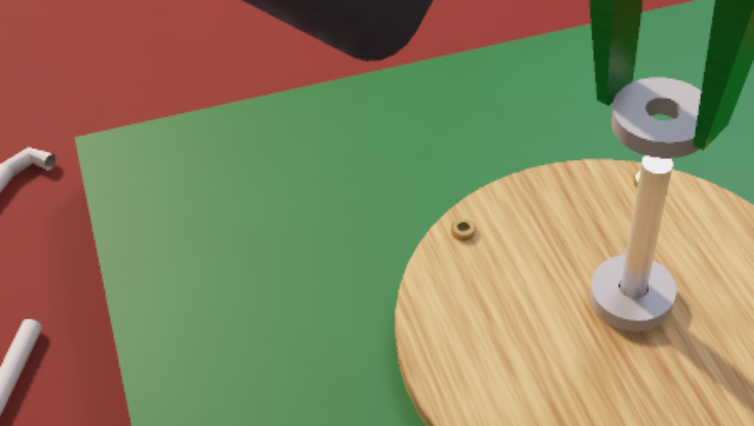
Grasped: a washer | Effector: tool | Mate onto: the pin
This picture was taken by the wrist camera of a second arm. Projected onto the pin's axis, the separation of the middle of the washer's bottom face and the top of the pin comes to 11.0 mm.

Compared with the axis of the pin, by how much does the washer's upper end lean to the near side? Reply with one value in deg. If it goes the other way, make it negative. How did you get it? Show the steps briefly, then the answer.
If it were straight, the washer would be seen about 49° from end-on
It's seen about 50° from end-on
Its upper end leans 50 - 49 = 1° to the far side, so its bottom points to the near side
So: -1
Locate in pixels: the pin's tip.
(657,162)
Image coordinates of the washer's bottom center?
(661,125)
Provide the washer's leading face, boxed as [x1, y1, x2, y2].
[611, 94, 710, 159]
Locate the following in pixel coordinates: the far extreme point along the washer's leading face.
(666,95)
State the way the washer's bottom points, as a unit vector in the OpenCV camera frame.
[-0.01, 0.71, 0.70]
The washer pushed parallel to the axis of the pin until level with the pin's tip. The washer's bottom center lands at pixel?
(653,165)
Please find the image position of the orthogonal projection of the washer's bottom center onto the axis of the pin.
(665,123)
